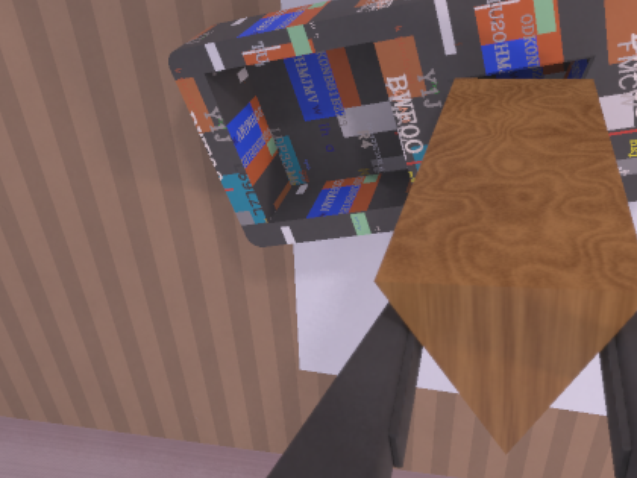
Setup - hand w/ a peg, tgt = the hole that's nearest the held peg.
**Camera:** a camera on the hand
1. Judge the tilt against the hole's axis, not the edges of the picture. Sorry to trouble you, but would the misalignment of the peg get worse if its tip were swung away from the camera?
Yes

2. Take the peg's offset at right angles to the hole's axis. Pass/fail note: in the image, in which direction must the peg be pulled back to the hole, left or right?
Right

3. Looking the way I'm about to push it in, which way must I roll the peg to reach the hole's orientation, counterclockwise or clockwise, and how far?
Counterclockwise, 10°.

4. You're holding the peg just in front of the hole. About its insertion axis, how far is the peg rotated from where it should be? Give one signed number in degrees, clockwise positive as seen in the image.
+10°
